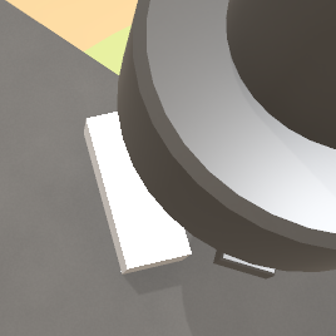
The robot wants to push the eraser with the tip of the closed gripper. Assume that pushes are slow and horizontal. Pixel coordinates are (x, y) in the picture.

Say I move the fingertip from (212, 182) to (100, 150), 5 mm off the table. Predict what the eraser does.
It slides, and turns counterclockwise by about 40° (seen from above).
